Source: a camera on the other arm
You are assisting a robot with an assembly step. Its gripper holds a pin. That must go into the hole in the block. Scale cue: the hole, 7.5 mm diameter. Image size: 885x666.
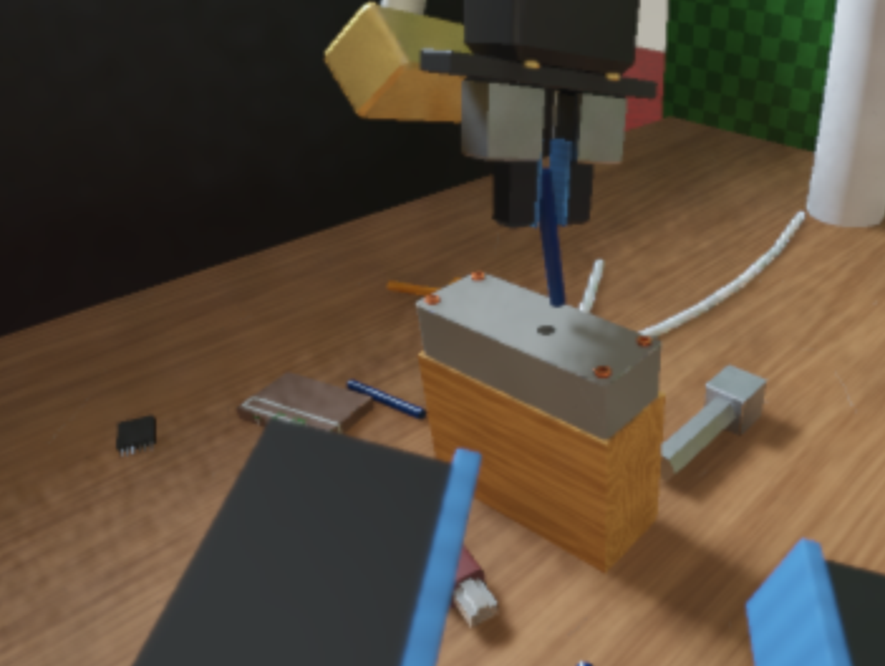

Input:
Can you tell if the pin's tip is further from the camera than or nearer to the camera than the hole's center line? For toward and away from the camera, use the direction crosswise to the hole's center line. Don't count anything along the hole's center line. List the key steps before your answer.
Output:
Bottom at (558, 302), hole at (546, 330)
Gap along the axis ≈ 8.1 mm
Pushed straight in, it lands at (558, 321)
Its miss has a component of 8.3 px further from the camera
Scale that way ≈ 1.32 px/mm
Offset = 8.3 / 1.32 = 6.3 mm
So: Further

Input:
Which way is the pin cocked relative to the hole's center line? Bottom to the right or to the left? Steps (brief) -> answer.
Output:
Bottom at (558, 302)
50 mm back along its center line: (542, 177)
If it were straight, that would be at (553, 173)
The difference has a component of 10.9 px to the left
At about 2.95 px/mm, that's 10.9 / 2.95 = 3.7 mm
Its upper end leans asin(3.7 / 50) = 4° that way, so its bottom points to the right
So: Right

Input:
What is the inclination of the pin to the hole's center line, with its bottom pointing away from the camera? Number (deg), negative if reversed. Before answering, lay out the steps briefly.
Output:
If it were straight, the pin would be seen about 61° from end-on
It's seen about 58° from end-on
Its upper end leans 61 - 58 = 3° nearer to the camera, so its bottom points further from the camera
So: 3

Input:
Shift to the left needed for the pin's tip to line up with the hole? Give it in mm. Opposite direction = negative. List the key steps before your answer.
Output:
Bottom at (558, 302), hole at (546, 330)
Gap along the axis ≈ 8.1 mm
Pushed straight in, it lands at (558, 321)
Its miss has a component of 12.9 px to the right
Scale that way ≈ 2.6 px/mm
Offset = 12.9 / 2.6 = 5.0 mm
So: 5.0
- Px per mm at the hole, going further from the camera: 1.3
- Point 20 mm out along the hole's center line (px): (543, 282)
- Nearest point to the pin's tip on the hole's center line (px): (545, 311)
